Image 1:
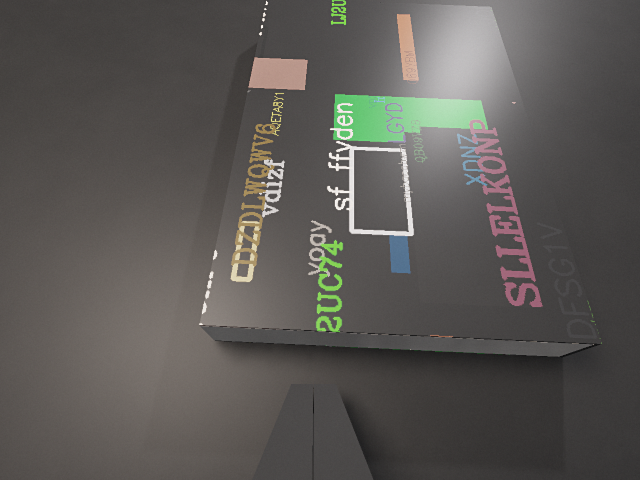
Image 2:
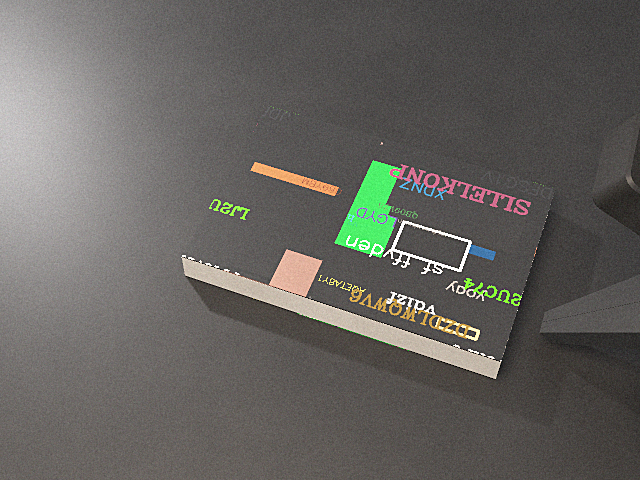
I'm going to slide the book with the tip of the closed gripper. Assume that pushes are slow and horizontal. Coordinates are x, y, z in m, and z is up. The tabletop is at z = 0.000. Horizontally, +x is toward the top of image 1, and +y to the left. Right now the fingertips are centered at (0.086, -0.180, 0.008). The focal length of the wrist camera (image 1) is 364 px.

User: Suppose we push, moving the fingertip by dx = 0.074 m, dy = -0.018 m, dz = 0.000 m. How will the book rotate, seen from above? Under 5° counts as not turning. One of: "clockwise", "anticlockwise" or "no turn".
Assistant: no turn

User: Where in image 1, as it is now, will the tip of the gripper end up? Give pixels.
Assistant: (357, 201)
